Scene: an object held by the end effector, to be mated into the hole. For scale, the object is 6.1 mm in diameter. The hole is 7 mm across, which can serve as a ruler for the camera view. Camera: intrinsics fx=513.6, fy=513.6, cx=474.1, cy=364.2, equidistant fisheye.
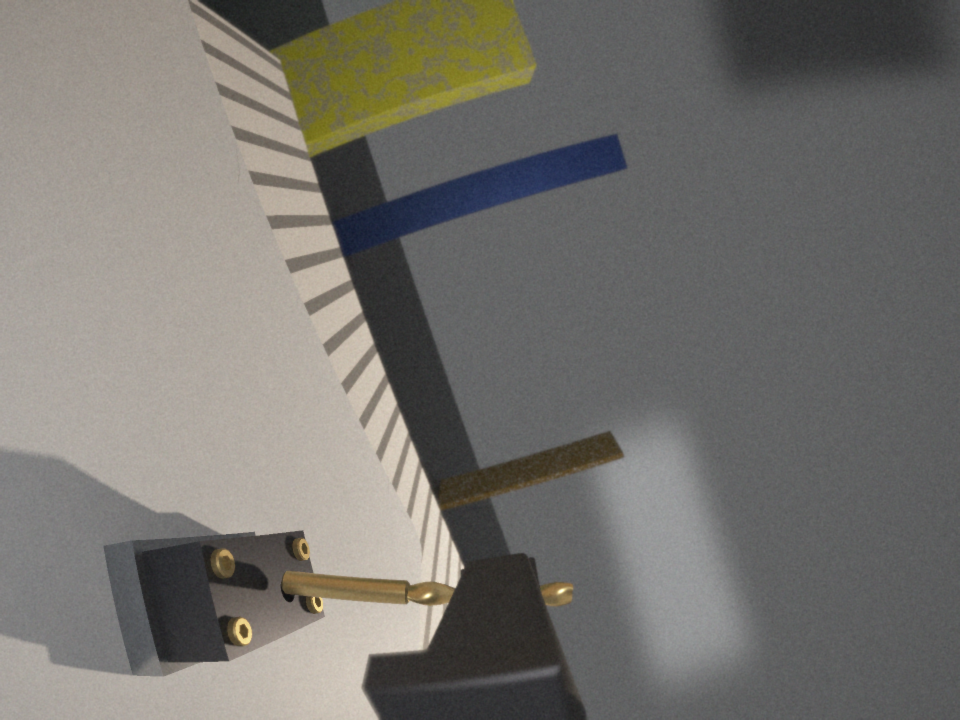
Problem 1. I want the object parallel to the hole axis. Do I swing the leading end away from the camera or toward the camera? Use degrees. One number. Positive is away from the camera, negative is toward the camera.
+9.7
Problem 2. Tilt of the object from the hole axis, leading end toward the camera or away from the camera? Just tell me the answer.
Toward
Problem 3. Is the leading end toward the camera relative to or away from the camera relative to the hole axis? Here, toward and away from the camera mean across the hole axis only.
Toward
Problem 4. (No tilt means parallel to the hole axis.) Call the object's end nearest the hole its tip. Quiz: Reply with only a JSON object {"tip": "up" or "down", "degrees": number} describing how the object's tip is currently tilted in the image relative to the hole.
{"tip": "up", "degrees": 15.0}
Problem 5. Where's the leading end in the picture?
(285, 581)
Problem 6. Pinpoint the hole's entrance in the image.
(287, 589)
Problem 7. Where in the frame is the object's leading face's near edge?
(281, 582)
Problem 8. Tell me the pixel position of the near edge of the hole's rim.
(281, 590)
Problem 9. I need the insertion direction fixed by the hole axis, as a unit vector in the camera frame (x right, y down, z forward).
[-0.95, 0.29, 0.09]
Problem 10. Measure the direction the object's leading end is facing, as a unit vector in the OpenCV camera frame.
[-1.00, -0.01, 0.02]
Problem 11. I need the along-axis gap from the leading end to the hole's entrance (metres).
0.003
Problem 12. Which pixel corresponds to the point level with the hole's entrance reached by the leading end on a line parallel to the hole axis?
(275, 583)
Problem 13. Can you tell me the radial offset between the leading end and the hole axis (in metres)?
0.006
